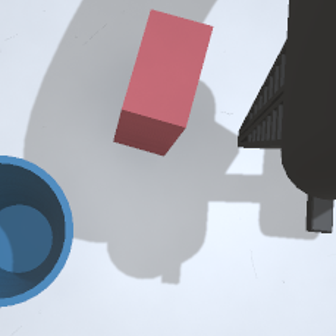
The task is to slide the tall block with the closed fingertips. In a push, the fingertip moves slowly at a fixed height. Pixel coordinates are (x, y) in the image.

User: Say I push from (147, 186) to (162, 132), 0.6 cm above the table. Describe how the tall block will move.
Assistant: It slides, and turns counterclockwise by about 20° (seen from above).

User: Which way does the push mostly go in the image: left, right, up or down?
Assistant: up
